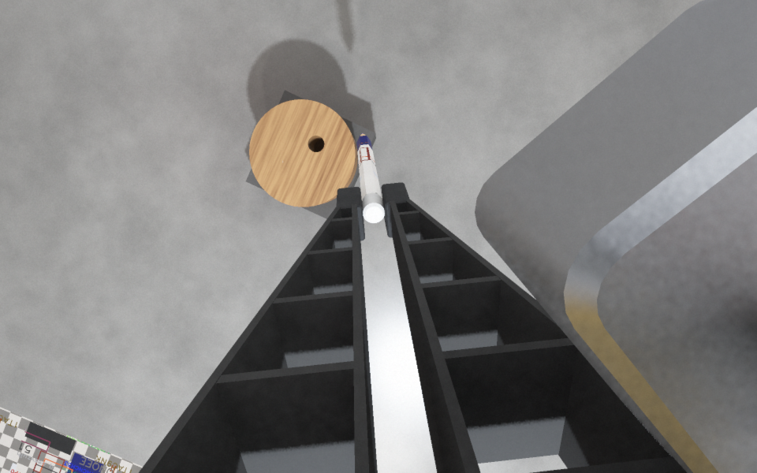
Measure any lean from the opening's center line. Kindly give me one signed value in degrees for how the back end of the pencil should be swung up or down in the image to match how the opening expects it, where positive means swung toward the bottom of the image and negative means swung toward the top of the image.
-21.0°
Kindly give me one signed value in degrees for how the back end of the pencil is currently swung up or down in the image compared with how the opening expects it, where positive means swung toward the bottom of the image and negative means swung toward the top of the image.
+21.0°
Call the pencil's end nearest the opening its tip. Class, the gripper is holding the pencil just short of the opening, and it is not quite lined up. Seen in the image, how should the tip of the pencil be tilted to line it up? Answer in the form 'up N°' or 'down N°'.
down 21.0°
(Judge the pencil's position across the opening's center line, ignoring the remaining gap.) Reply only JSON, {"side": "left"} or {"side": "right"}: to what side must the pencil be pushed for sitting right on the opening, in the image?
{"side": "left"}
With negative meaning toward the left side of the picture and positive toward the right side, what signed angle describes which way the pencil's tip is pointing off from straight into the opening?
-4.2°
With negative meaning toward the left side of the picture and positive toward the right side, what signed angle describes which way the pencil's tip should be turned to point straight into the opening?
+4.2°
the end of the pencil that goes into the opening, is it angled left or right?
left
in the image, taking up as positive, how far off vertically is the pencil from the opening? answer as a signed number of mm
+4.4 mm
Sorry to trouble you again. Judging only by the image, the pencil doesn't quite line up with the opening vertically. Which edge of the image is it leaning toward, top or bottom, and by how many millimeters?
Top, 4.4 mm
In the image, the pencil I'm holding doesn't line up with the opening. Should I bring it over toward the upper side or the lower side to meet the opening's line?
lower
